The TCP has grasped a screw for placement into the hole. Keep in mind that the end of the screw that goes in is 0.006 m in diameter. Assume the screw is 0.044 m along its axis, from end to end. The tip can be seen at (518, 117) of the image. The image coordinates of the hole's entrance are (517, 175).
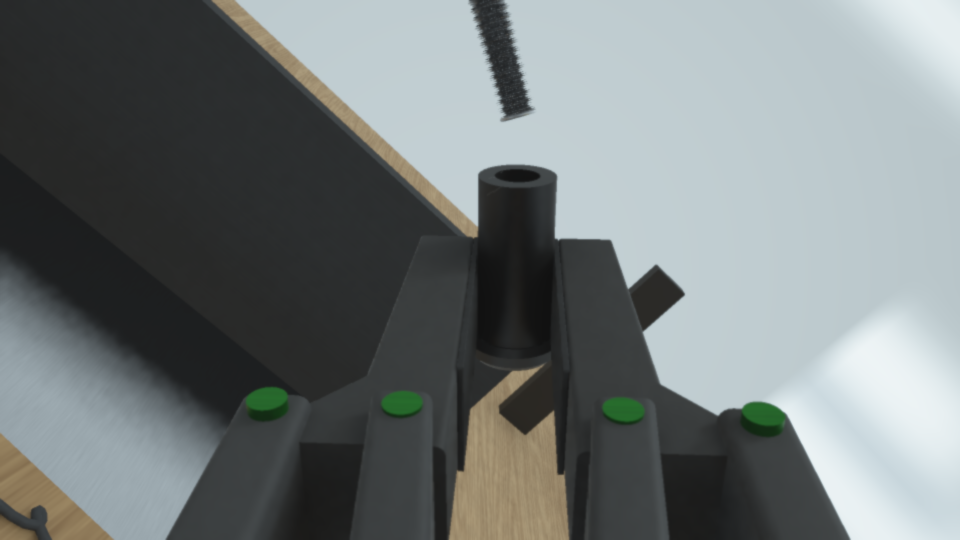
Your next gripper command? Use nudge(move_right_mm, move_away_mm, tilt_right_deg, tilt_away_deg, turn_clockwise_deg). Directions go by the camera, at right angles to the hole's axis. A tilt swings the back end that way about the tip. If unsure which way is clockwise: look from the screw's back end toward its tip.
nudge(0.0, 1.6, 17, -12, 0)
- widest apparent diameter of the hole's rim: 46 px
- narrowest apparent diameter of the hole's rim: 13 px
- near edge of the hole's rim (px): (517, 182)
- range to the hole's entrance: 13.6 cm
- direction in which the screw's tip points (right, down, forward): [0.27, 0.95, 0.17]
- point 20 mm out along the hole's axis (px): (520, 46)
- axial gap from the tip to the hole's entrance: 9.7 mm
